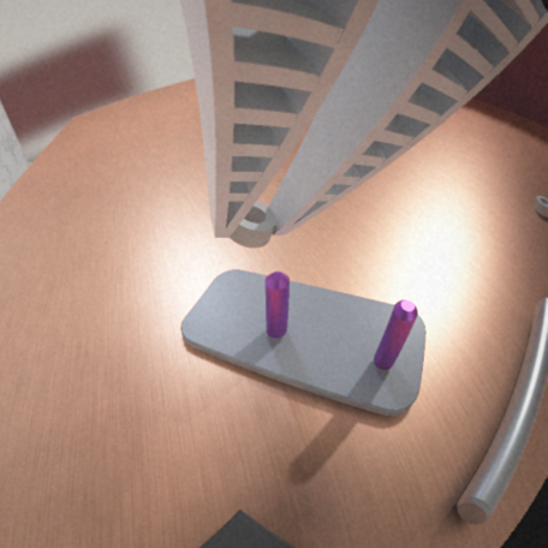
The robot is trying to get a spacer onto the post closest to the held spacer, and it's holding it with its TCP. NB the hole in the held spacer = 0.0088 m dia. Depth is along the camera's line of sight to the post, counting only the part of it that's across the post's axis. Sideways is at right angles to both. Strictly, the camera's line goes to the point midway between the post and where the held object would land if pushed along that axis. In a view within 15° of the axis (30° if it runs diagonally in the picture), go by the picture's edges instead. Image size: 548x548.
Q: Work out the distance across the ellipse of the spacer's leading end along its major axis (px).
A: 47 px
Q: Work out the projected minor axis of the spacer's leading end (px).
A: 29 px
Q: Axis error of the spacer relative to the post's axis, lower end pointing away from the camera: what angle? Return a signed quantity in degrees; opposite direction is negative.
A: 6
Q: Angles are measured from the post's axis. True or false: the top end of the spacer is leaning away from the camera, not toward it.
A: False
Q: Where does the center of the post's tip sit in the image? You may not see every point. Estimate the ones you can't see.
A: (277, 275)
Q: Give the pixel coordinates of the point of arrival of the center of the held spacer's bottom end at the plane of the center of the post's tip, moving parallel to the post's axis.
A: (250, 261)
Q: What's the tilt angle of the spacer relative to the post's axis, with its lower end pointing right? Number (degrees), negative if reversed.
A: -20
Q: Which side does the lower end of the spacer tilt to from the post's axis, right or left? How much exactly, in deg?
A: left, 20 degrees
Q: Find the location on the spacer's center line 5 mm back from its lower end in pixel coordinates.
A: (251, 219)
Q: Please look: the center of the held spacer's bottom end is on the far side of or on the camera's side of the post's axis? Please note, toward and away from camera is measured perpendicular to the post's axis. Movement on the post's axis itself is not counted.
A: far side
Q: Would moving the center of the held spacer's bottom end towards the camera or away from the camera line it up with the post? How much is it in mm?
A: towards, 8.3 mm
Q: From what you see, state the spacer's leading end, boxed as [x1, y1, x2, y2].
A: [224, 216, 270, 248]
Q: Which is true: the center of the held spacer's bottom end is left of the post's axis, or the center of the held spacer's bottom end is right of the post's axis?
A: left
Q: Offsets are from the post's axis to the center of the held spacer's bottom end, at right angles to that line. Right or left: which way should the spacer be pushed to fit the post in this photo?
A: It should be pushed to the right.
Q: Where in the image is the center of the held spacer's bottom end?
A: (247, 231)
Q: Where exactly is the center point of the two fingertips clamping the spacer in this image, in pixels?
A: (248, 223)
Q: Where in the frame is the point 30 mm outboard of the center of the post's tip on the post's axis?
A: (271, 189)
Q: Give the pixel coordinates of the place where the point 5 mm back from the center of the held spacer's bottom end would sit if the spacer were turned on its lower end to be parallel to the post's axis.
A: (245, 218)
